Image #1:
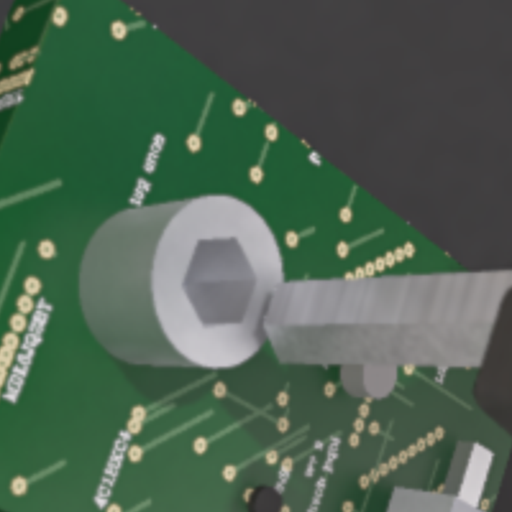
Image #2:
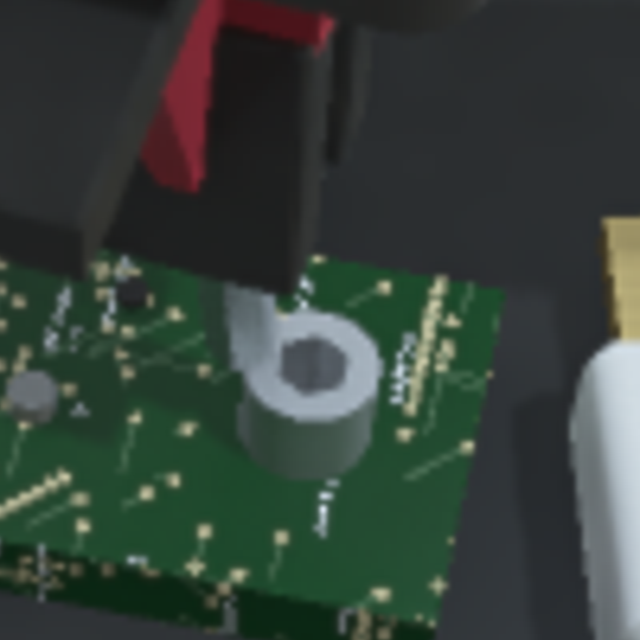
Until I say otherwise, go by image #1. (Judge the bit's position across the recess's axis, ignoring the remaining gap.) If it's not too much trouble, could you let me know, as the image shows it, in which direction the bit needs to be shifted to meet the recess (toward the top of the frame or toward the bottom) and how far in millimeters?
Toward the top of the frame, 3.2 mm
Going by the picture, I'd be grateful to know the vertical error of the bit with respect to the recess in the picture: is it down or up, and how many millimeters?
Down, 3.2 mm
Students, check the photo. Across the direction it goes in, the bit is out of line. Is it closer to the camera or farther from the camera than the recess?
Farther
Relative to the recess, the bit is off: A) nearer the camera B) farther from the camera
B
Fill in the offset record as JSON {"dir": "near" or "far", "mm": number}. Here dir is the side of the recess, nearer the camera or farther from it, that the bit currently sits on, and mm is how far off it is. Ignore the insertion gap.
{"dir": "far", "mm": 6.0}
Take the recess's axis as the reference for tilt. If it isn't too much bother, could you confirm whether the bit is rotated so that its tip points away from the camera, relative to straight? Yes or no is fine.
No
